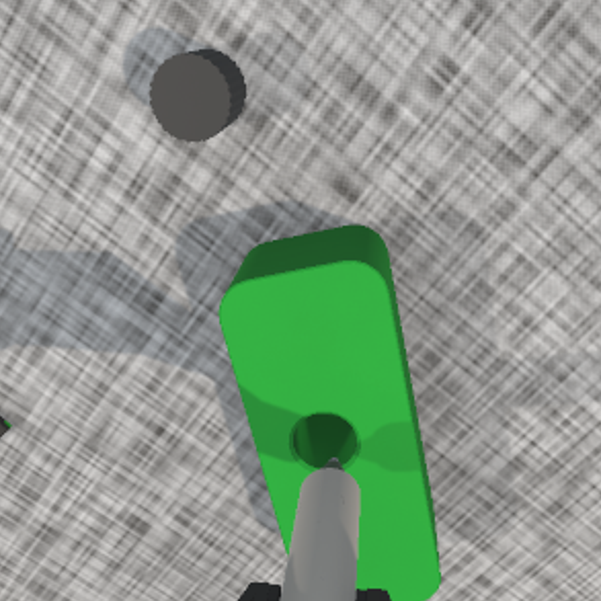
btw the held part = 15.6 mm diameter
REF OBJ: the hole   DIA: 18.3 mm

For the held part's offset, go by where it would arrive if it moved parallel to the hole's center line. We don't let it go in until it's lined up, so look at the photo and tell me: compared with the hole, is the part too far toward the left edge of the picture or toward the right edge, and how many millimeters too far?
Toward the right edge, 3 mm
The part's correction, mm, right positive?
-3 mm
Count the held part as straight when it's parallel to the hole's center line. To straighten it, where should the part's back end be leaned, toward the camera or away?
It should be leaned away from the camera.
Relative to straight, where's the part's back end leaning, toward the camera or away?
It's leaning toward the camera.
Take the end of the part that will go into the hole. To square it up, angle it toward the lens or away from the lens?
Toward the lens
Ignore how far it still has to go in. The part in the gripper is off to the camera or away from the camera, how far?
Away from the camera, 2 mm.
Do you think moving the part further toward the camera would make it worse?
No
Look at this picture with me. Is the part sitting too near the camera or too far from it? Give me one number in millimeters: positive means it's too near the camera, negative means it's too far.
-2 mm
